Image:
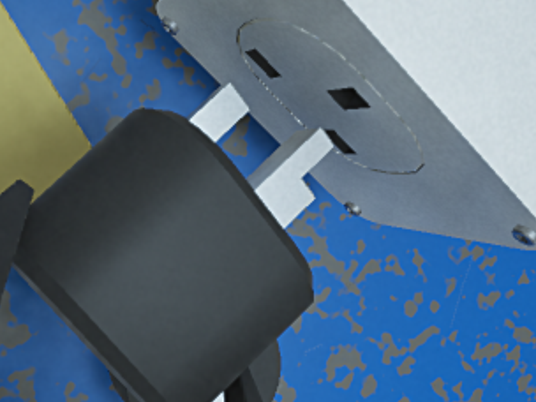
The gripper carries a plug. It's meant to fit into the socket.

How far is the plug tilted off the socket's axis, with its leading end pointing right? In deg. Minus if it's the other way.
7
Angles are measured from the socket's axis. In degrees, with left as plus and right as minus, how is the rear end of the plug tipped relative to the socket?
+7°
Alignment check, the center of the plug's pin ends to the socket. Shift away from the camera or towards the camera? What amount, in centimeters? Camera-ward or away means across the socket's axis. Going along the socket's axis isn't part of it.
Towards, 0.03 cm
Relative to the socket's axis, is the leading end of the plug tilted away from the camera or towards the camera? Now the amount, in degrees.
Away, 6 deg
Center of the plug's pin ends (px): (294, 138)
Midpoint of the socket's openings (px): (326, 101)
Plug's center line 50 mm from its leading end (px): (94, 329)
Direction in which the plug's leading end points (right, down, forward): [0.72, -0.69, 0.11]
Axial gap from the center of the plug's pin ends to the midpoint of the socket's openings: 0.88 cm
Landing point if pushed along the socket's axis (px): (325, 101)
